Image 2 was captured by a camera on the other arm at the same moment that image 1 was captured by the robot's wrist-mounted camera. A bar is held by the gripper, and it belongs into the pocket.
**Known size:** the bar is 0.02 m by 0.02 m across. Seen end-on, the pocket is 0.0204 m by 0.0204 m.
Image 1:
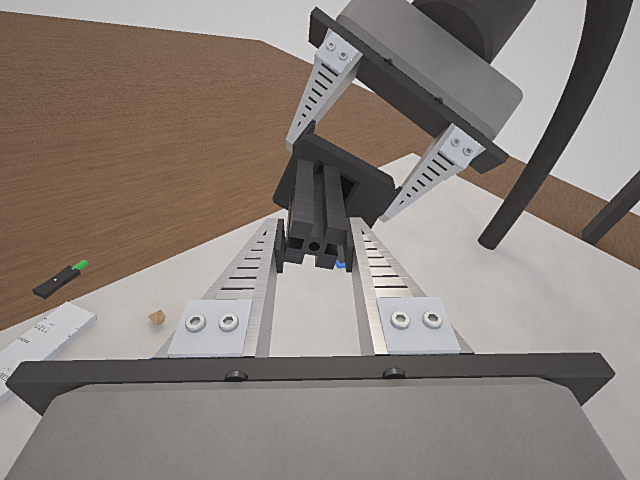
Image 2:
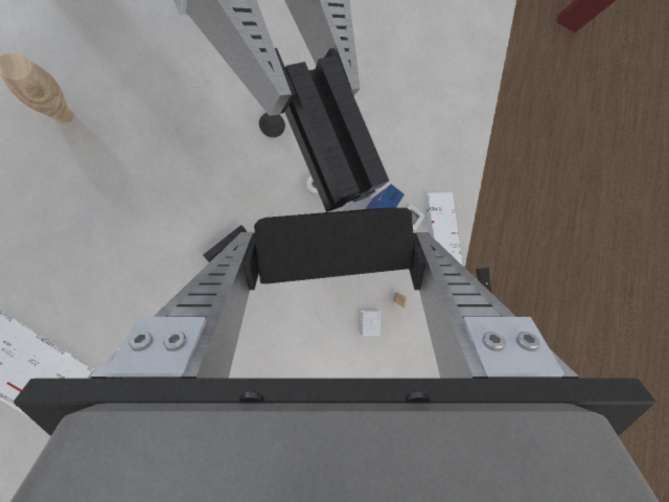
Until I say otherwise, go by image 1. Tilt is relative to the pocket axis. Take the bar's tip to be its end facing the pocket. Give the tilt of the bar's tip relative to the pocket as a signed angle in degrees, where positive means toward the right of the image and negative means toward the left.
-10°
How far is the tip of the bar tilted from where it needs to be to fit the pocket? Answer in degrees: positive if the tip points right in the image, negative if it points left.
-10°
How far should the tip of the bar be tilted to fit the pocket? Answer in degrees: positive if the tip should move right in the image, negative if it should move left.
+10°
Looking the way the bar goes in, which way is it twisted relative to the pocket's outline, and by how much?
Counterclockwise, 12°
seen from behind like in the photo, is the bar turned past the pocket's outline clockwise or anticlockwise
anticlockwise
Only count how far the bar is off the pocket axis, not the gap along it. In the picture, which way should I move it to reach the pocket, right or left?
right
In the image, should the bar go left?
No
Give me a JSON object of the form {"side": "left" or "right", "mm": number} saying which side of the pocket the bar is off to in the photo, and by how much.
{"side": "left", "mm": 6.4}
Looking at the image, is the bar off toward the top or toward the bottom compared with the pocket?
It's off toward the top of the image.
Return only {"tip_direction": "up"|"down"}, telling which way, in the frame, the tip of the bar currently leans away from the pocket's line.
{"tip_direction": "up"}
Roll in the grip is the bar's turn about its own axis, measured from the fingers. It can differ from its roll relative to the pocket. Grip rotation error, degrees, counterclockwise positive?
-14°
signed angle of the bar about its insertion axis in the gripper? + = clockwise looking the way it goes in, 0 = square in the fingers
+14°
